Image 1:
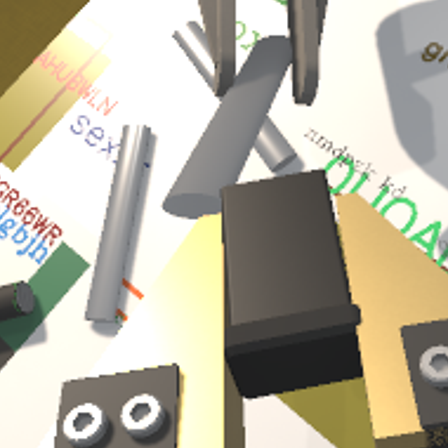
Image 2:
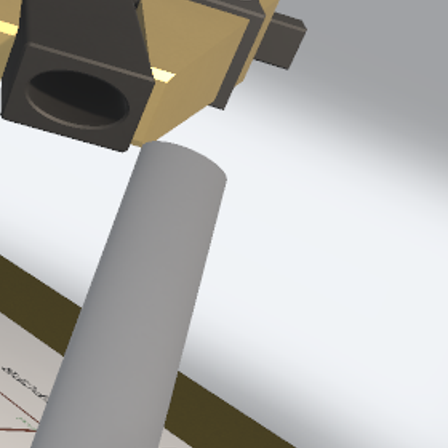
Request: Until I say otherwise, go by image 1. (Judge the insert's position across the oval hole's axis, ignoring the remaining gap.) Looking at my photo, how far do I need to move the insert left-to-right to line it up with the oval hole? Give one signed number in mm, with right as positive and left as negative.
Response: +16 mm
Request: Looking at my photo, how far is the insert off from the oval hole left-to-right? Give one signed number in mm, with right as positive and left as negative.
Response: -16 mm
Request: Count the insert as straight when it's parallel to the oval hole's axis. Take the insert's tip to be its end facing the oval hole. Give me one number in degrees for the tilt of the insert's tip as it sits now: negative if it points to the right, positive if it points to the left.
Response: +16°
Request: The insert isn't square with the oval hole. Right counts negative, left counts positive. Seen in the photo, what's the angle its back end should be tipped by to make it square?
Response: 16°
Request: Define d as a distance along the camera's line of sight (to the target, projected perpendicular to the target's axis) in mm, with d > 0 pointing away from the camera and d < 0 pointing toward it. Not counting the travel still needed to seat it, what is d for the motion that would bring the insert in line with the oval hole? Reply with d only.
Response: -5
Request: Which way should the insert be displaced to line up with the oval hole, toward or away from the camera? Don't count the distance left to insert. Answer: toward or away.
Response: toward
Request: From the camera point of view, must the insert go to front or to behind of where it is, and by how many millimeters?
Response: To front, 5 mm
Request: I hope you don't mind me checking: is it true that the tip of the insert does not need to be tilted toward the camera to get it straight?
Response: Yes
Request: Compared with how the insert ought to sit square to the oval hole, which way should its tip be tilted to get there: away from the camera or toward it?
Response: Away from the camera
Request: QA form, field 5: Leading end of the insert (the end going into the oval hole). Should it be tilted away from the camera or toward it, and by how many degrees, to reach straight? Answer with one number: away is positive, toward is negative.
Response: 13°
